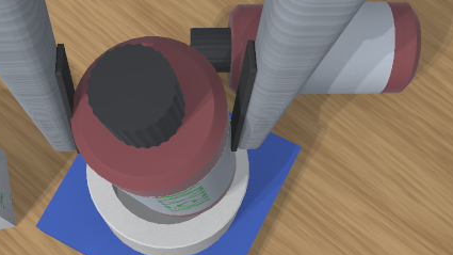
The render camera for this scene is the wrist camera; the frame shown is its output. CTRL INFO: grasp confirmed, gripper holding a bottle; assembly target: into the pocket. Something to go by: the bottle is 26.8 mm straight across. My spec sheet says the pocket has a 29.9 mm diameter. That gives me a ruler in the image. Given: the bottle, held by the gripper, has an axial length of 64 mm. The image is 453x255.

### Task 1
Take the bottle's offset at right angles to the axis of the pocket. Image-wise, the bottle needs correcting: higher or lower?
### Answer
Higher
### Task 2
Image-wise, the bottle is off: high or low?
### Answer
Low
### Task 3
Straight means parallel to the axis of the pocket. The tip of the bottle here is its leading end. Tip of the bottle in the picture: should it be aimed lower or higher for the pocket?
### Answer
lower
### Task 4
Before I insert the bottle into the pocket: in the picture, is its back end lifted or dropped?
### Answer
Dropped
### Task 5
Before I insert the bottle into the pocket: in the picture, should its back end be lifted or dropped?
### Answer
Lifted
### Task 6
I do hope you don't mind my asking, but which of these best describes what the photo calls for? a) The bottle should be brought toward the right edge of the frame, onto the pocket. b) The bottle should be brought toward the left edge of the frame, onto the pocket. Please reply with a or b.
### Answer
b
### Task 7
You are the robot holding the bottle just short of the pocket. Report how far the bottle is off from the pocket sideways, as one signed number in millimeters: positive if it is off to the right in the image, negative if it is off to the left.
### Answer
+3.8 mm
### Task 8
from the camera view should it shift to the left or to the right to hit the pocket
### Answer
to the left
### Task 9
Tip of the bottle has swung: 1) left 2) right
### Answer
2
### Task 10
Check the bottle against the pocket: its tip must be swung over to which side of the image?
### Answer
Left
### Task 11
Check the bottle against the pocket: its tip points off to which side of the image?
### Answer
Right
